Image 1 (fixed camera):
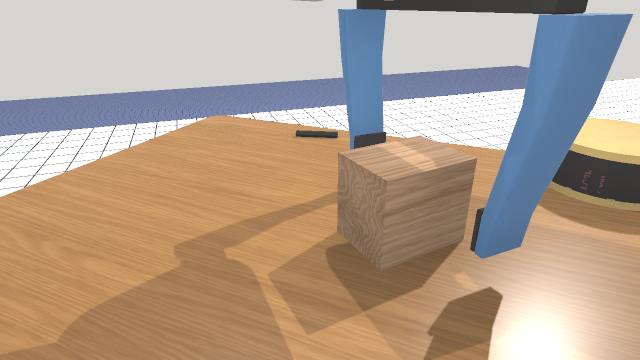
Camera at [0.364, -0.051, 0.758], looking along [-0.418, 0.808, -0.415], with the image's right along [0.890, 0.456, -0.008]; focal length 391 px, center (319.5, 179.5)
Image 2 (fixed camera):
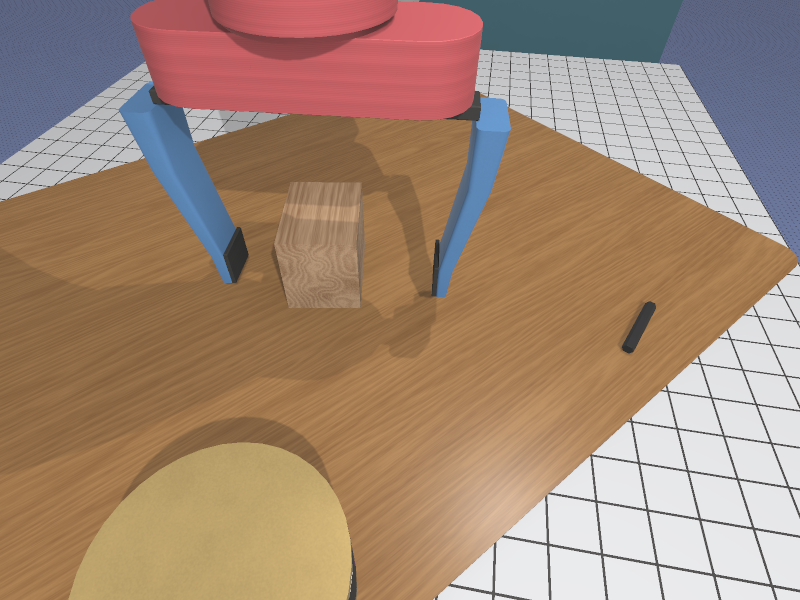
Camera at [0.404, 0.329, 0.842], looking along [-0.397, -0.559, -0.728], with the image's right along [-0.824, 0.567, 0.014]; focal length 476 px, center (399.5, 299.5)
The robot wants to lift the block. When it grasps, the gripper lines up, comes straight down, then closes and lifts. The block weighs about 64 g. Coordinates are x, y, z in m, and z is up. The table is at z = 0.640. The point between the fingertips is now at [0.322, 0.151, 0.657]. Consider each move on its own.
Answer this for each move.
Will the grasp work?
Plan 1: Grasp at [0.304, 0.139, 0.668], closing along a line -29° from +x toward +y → Yes
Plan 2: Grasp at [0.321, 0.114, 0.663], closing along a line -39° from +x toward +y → Yes
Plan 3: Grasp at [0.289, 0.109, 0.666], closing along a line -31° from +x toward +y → No
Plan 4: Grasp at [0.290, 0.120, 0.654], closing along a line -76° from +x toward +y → No
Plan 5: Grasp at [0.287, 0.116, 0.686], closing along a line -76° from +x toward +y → No
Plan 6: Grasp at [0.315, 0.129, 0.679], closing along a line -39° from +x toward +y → Yes
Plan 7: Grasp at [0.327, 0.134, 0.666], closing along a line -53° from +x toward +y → Yes
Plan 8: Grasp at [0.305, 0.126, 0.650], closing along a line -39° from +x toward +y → Yes
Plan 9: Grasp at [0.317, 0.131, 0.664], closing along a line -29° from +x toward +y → Yes
